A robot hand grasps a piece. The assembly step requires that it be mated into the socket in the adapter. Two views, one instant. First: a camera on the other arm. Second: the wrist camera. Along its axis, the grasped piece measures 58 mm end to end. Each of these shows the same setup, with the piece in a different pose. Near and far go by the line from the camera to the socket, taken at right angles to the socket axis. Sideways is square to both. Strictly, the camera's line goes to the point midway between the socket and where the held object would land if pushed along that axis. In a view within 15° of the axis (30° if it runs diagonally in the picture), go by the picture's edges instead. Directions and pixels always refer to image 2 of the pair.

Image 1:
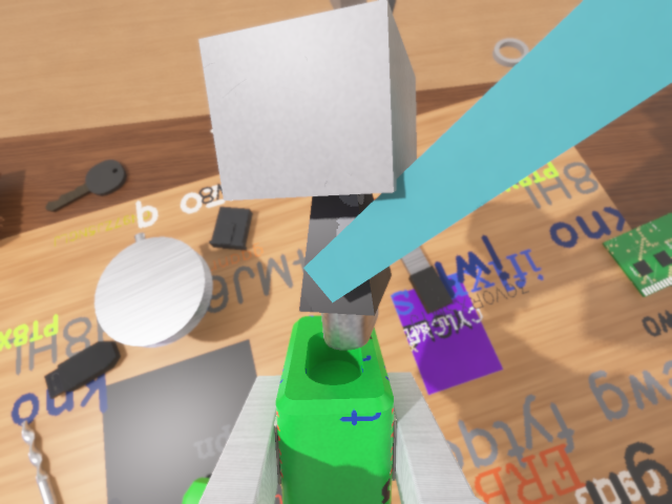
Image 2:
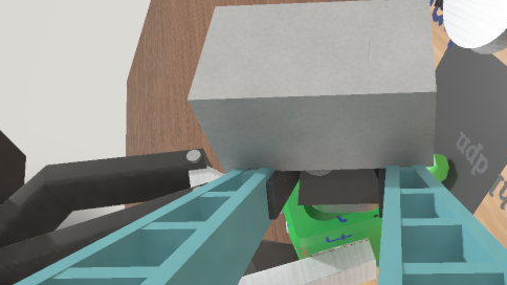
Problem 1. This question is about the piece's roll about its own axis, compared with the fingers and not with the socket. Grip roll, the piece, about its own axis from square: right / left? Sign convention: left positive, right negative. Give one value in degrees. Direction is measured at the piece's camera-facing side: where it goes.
0.0

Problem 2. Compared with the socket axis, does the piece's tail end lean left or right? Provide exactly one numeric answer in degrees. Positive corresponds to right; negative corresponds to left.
-0.6

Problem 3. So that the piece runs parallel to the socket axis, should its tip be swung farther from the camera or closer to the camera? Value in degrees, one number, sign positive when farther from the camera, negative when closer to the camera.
+3.2

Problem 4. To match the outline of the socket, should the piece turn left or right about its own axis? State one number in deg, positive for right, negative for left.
+17.8

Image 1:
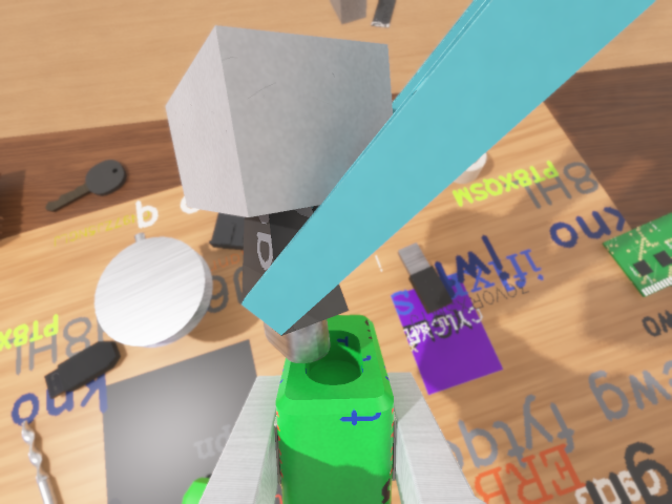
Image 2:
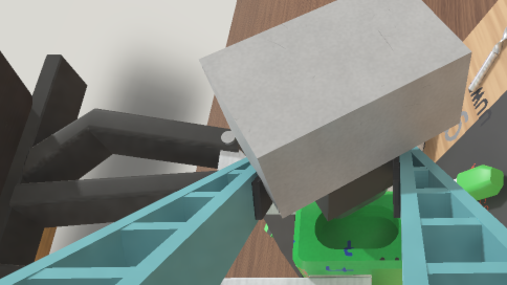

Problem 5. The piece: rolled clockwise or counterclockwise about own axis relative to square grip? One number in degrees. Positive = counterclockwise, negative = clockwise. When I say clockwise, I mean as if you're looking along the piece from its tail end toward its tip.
+31.9

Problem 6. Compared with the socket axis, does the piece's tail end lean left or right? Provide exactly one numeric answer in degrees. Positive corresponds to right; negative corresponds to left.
+1.8

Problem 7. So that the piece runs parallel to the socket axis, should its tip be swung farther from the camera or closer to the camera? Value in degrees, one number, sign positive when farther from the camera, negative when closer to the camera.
+5.1

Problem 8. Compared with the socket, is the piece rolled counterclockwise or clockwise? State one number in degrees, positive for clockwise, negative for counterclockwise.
-31.9

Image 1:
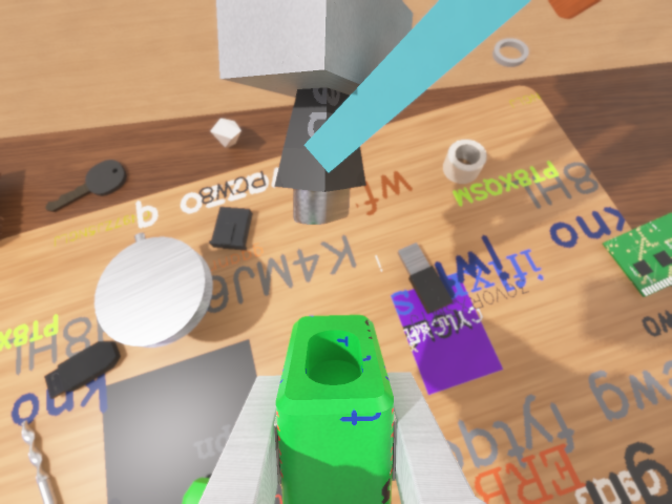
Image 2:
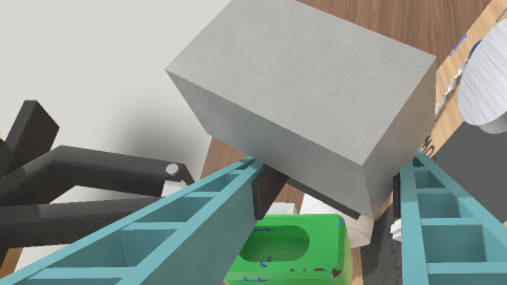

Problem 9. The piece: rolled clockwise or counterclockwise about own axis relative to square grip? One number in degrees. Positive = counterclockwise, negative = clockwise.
-30.7

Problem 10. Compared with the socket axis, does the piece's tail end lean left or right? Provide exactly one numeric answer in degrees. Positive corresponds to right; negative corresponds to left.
-3.1

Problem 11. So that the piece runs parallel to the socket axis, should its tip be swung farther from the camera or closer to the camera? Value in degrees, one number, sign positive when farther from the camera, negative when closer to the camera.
-2.3

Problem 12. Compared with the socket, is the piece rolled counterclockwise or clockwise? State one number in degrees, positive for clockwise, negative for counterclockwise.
+30.8
